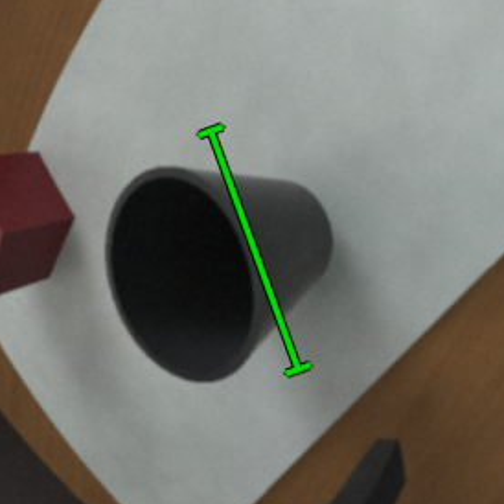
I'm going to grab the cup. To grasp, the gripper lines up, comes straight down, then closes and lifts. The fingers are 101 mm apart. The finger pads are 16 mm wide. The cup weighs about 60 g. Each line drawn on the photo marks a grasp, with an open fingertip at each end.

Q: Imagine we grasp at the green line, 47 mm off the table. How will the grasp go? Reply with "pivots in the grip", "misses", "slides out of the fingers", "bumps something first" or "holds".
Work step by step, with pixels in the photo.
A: Open fingertips: (210, 130) and (298, 369)
Way in: clear.
The fingers overlap it by 34 mm from their tips.
Width at the pads: 76 mm
Once gripped, the pads press on it about 10° from head-on.
Weight: about 60 g
Center of mass: (239, 253), 12 mm horizontally from the middle of where it's gripped
The pads can hold that.
Answer: holds
